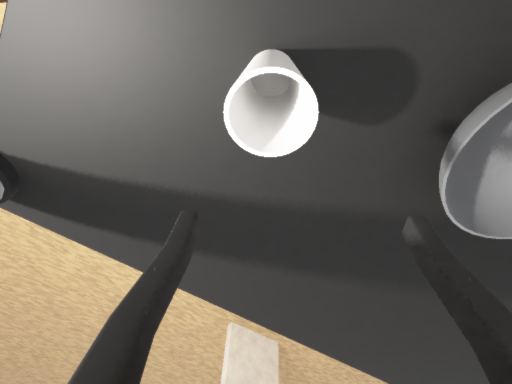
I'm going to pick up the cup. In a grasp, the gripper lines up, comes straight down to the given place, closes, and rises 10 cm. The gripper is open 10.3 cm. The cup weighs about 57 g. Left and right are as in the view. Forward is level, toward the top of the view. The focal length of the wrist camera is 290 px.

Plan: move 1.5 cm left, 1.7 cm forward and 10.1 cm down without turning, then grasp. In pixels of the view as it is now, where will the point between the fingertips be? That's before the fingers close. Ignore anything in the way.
(272, 109)

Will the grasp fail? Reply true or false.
false
